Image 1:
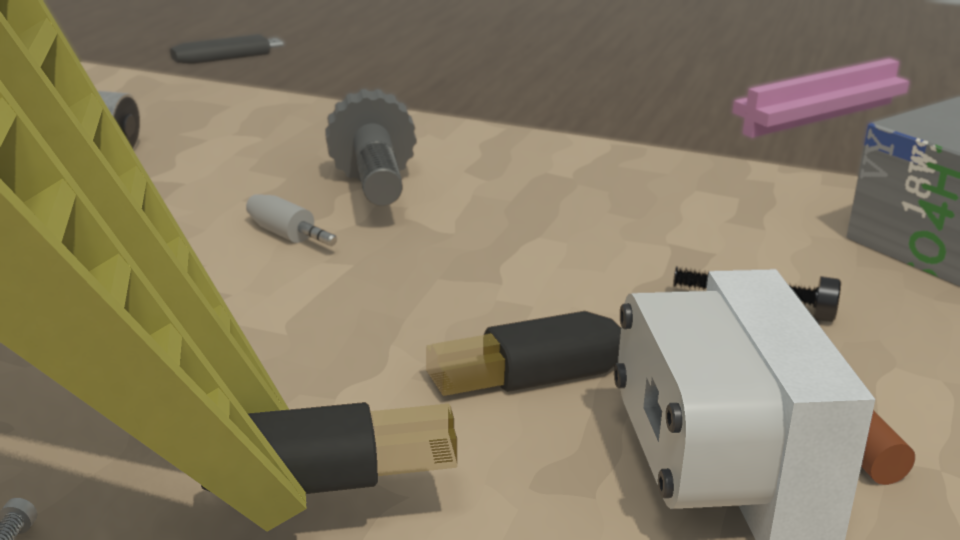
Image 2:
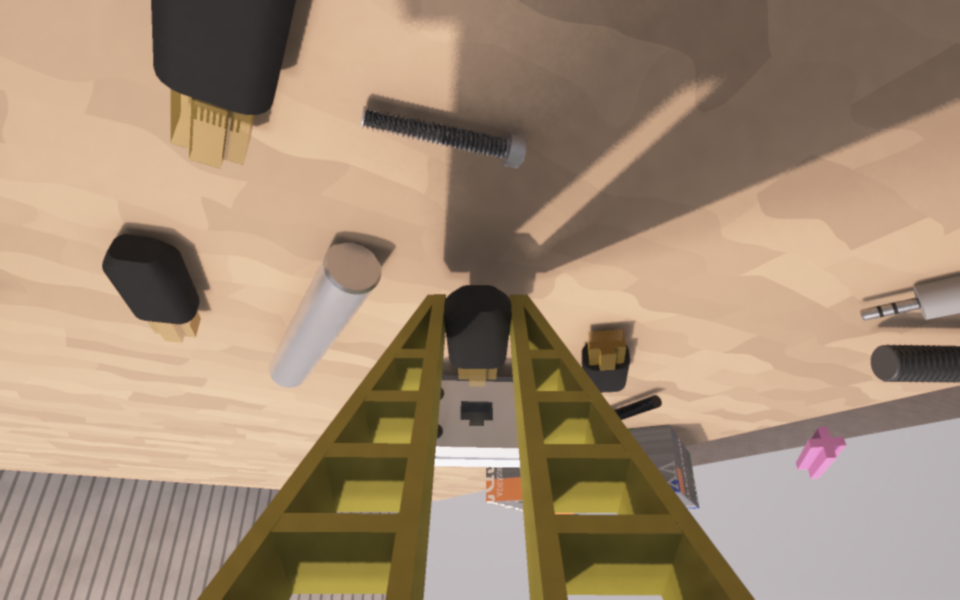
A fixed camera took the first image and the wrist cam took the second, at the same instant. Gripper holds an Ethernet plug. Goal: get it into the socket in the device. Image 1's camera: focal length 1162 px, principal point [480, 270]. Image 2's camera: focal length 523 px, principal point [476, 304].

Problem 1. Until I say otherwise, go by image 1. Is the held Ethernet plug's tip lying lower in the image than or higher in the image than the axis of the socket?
Lower
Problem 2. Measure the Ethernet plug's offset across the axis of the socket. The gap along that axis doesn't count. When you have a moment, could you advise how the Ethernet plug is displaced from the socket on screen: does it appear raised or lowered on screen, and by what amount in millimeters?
Lowered, 3.3 mm
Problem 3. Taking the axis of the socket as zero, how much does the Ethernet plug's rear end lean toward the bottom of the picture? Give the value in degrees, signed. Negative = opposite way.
+3.4
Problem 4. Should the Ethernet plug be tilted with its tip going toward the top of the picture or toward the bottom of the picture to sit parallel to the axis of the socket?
Down
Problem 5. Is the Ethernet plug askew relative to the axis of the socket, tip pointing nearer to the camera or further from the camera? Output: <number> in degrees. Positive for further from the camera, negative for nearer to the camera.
+2.5
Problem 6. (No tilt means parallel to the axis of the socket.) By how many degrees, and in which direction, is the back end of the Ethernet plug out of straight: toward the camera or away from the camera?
2.5°, toward the camera
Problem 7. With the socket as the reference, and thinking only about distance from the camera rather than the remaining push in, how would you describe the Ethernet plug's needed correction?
Further from the camera
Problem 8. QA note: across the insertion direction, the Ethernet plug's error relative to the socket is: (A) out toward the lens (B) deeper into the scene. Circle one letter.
A
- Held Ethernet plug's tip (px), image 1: [452, 435]
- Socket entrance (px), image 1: [652, 409]
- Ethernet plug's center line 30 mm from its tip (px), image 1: [291, 451]
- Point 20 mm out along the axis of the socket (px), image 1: [550, 413]
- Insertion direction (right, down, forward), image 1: [0.99, -0.03, 0.12]
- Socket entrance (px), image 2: [476, 410]
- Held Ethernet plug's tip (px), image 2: [477, 369]
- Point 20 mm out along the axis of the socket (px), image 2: [480, 395]
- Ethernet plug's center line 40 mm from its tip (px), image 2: [477, 310]
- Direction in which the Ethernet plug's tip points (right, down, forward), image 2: [0.00, 0.47, 0.88]
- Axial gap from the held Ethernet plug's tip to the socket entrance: 39.0 mm
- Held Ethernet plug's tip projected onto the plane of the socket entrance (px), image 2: [470, 404]
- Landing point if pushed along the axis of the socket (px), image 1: [654, 426]
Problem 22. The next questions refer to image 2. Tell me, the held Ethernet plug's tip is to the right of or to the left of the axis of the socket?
Left
